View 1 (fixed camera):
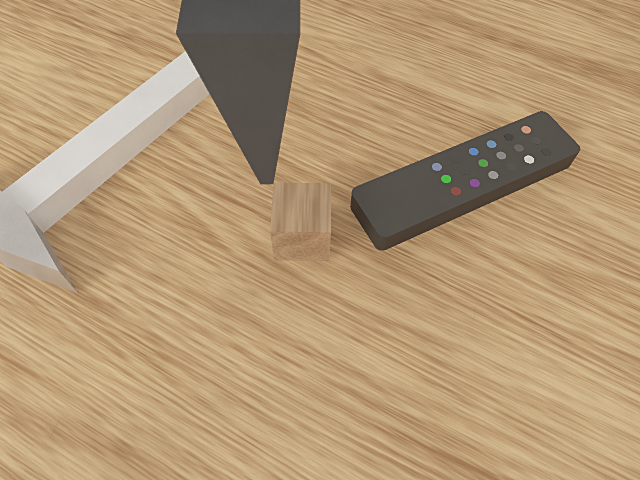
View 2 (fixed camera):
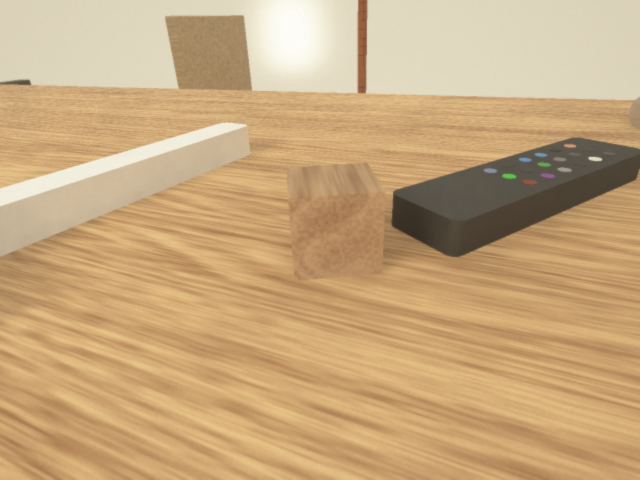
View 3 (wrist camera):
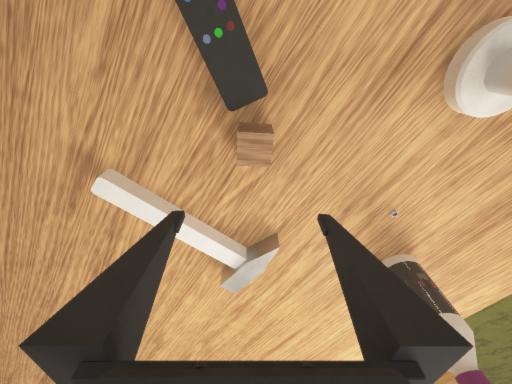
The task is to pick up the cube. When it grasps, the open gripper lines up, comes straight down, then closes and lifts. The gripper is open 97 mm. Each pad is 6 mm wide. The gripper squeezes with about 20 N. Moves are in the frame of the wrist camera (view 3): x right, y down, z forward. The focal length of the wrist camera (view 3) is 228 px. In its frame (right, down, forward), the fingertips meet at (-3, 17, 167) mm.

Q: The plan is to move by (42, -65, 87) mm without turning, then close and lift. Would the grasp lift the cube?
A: No

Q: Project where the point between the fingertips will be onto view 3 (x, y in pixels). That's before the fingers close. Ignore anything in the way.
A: (291, 148)
